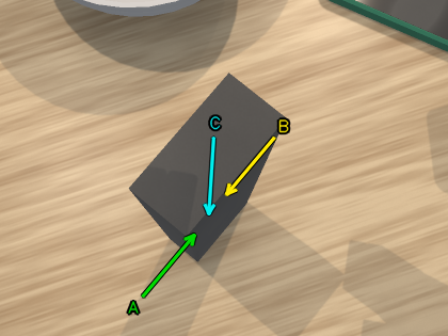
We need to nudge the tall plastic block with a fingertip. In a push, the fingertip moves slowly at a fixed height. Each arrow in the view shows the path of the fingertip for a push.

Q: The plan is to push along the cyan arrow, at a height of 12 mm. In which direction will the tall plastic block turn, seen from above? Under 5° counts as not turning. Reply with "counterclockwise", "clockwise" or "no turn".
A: clockwise
